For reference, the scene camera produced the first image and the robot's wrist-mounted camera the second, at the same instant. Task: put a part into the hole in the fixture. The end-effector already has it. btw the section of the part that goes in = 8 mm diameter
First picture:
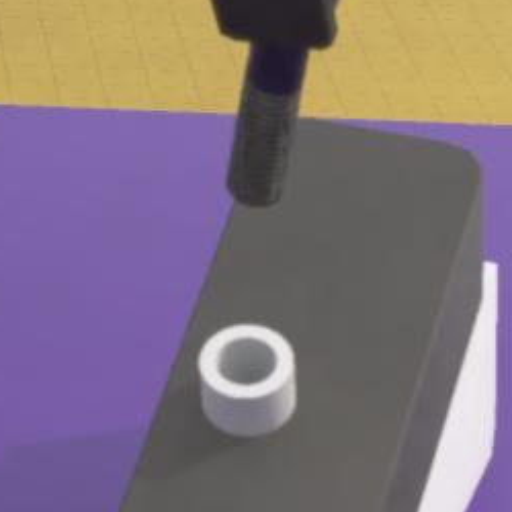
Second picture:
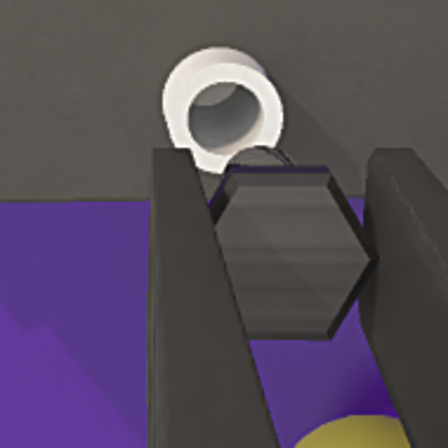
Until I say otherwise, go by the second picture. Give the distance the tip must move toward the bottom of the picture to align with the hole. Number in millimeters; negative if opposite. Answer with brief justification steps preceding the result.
Tip at (260, 184), hole at (225, 118)
Gap along the axis ≈ 36.4 mm
Pushed straight in, it lands at (221, 97)
Its miss has a component of 21.2 px toward the top of the picture
Scale that way ≈ 8.43 px/mm
Offset = 21.2 / 8.43 = 2.5 mm
So: +2.5
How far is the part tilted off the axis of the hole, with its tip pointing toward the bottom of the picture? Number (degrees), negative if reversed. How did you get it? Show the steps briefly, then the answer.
Tip at (260, 184)
30 mm back along its center line: (275, 234)
If it were straight, that would be at (307, 288)
The difference has a component of 52.2 px toward the top of the picture
At about 11.94 px/mm, that's 52.2 / 11.94 = 4.4 mm
Its rear end leans asin(4.4 / 30) = 8° that way, so its tip points toward the bottom of the picture
So: +8
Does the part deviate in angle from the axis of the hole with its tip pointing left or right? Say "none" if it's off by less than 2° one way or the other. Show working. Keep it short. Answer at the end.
Tip at (260, 184)
30 mm back along its center line: (275, 234)
If it were straight, that would be at (307, 288)
The difference has a component of 33.2 px left
At about 12.63 px/mm, that's 33.2 / 12.63 = 2.6 mm
Its rear end leans asin(2.6 / 30) = 5° that way, so its tip points right
So: Right
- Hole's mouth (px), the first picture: (246, 361)
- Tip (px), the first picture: (254, 187)
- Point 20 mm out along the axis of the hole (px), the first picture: (240, 267)
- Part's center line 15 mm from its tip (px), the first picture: (268, 107)
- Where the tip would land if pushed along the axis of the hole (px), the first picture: (264, 362)
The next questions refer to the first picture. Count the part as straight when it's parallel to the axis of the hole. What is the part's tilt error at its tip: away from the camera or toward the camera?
The tip is off by 2° toward the camera.
